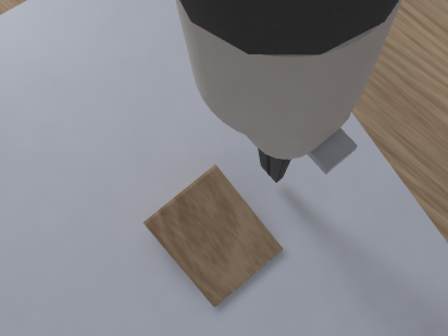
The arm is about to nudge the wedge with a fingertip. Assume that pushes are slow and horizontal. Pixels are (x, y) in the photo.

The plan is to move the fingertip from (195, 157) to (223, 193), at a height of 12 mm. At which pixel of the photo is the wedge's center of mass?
(206, 227)

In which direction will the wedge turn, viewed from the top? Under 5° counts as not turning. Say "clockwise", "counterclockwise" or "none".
clockwise
